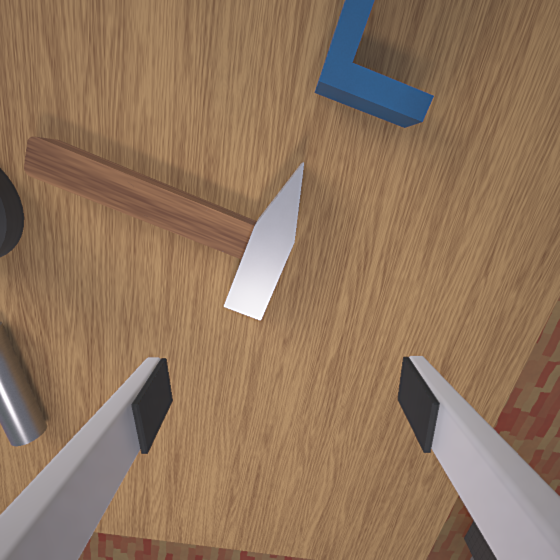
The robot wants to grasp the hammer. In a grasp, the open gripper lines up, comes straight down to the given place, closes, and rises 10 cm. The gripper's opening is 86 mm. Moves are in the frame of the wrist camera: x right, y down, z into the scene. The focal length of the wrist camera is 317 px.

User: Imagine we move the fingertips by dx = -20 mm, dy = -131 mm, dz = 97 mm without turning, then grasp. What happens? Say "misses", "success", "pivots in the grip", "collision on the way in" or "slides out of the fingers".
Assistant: misses

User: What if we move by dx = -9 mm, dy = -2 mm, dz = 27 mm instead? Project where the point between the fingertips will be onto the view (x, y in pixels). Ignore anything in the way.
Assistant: (263, 356)

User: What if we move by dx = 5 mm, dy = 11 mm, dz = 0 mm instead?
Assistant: (297, 409)

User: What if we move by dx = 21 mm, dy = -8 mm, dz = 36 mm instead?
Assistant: (327, 339)

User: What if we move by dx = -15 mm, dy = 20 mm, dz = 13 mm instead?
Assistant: (247, 416)
